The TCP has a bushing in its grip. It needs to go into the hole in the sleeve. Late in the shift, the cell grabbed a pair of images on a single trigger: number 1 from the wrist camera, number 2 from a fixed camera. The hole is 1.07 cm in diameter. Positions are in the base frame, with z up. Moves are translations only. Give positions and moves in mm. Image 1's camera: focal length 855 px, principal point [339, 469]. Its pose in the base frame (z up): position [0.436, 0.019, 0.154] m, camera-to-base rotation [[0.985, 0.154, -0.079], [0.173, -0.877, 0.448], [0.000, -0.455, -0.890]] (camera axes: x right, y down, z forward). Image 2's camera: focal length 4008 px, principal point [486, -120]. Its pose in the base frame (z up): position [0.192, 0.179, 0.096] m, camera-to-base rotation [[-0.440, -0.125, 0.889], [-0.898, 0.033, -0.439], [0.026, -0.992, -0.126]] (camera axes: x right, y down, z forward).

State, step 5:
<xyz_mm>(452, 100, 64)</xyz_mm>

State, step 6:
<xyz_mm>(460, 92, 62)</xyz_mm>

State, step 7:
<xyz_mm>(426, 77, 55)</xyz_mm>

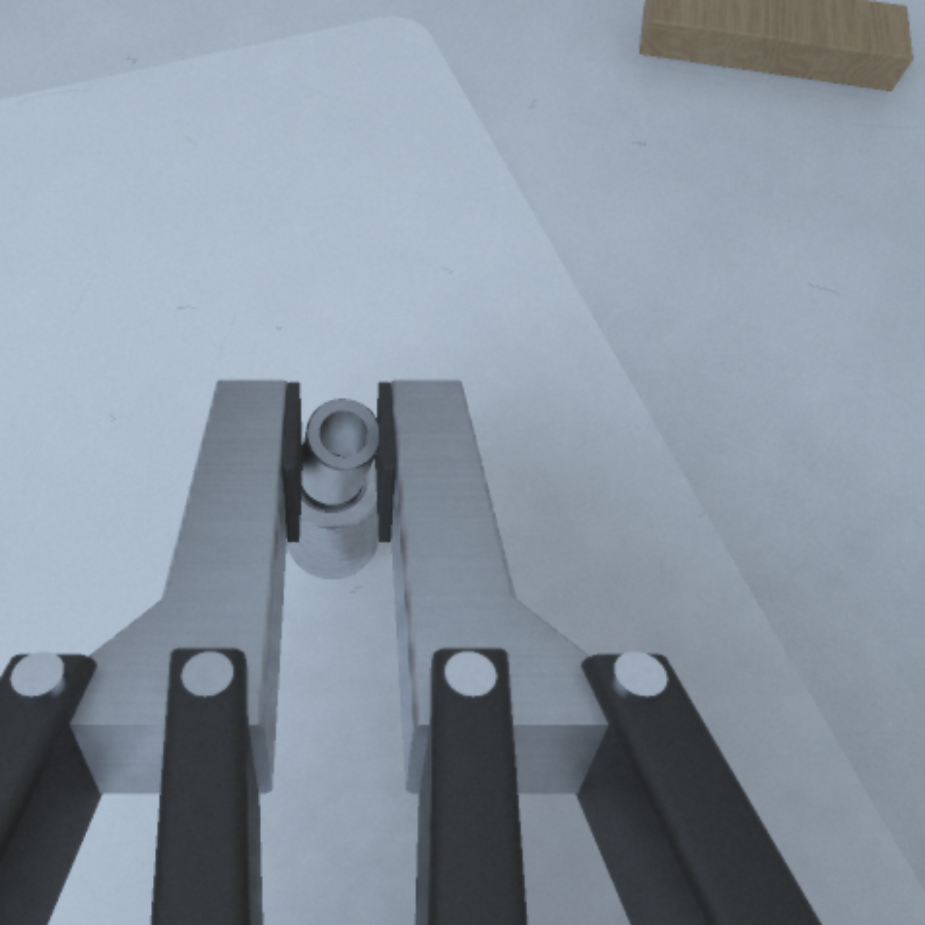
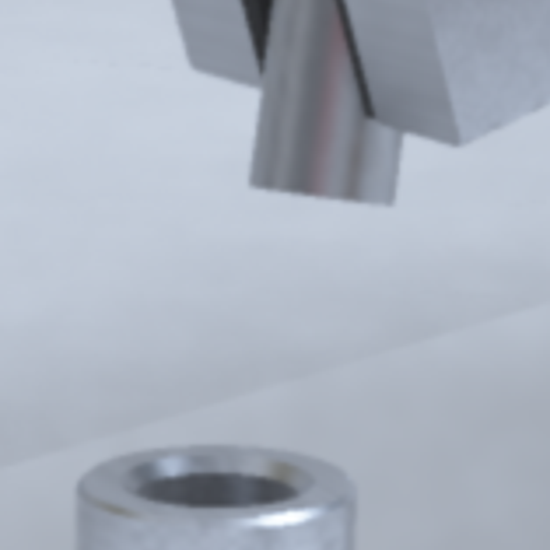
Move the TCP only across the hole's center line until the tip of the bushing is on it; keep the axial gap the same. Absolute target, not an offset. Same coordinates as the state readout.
(424, 85, 55)
